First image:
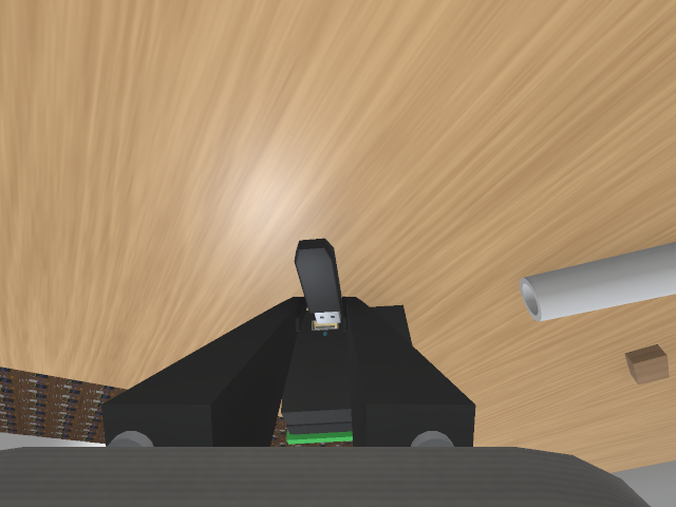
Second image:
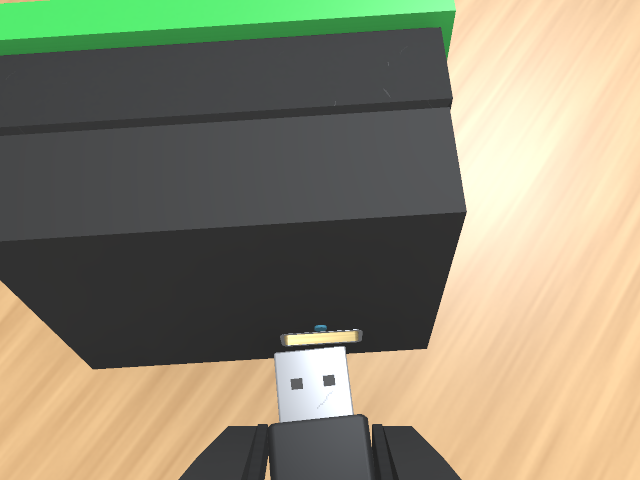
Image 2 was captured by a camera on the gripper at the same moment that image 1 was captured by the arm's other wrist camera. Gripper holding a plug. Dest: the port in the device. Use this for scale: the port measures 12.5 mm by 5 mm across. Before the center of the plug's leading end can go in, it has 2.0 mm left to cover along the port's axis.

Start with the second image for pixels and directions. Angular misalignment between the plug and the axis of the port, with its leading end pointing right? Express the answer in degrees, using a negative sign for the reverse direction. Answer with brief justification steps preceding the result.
Leading end at x=309, y=352
10 mm back along its center line: x=315, y=411
If it were straight, that would be at x=312, y=411
The difference has a component of 3.3 px right
At about 6.13 px/mm, that's 3.3 / 6.13 = 0.5 mm
Its tail end leans asin(0.5 / 10) = 3° that way, so its leading end points left
Final answer: -3

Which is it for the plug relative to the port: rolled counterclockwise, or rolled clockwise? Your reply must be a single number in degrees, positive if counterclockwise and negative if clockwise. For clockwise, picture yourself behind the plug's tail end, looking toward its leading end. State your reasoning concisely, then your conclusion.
Across its leading end, its midline runs from x=274, y=356 to x=344, y=349
Matched to the port, that would run from x=274, y=357 to x=344, y=348
So it's rolled about 2° clockwise
Final answer: -2

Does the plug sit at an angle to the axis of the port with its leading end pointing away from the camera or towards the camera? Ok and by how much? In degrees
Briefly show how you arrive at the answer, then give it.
Leading end at x=309, y=352
10 mm back along its center line: x=315, y=411
If it were straight, that would be at x=312, y=411
The difference has a component of 0.2 px away from the camera
At about 1.53 px/mm, that's 0.2 / 1.53 = 0.1 mm
Its tail end leans asin(0.1 / 10) = 1° that way, so its leading end points towards the camera
Final answer: Towards, 1 deg

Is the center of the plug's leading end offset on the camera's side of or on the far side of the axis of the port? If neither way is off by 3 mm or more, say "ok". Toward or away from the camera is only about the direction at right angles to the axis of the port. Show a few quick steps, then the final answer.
The second image: leading end at x=309, y=352, port at x=321, y=338
The first image: leading end at x=328, y=319, port at x=325, y=324
Let g be the gap along the axis, d the offset away from the second image's camera, and s the offset to the right in the second image
s ≈ -2.1 mm
In the second image it looks 2.4 mm out along the axis: 0.94 g + 0.33 d = 2.4
In the first image it looks 2.0 mm out along the axis: 0.54 g + 0.83 d + 0.12 s = 2.0
Solving: g = 2.1 mm, d = 1.4 mm
Final answer: ok
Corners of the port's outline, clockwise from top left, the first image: x=312, y=321, x=337, y=319, x=337, y=328, x=312, y=329
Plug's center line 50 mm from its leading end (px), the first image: x=312, y=248
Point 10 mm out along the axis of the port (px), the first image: x=323, y=313
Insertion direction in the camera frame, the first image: [0.05, 0.71, 0.70]
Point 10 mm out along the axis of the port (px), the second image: x=324, y=396
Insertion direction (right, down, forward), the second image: [-0.05, -0.89, 0.46]
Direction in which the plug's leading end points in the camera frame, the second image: [-0.11, -0.89, 0.44]
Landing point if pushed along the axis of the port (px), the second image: x=309, y=341
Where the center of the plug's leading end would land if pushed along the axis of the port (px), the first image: x=329, y=322
